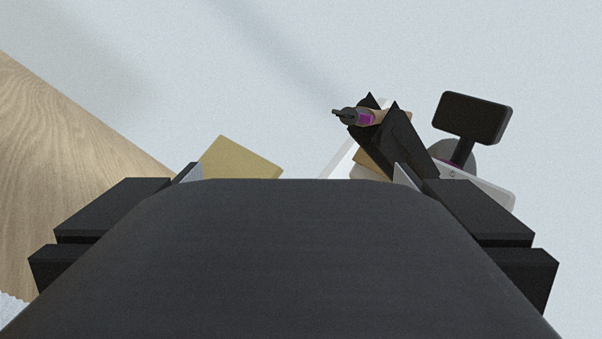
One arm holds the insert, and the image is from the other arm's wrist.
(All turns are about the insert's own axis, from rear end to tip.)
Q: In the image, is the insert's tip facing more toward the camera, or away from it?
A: Toward
